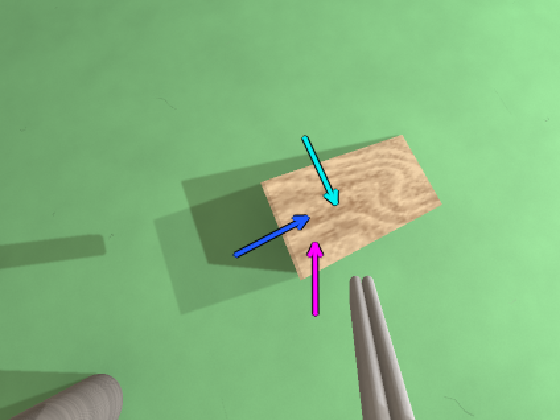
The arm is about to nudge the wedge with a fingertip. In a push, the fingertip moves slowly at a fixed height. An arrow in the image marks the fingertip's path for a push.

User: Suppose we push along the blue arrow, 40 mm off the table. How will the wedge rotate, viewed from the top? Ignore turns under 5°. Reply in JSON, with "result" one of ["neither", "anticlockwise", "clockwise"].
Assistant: {"result": "neither"}
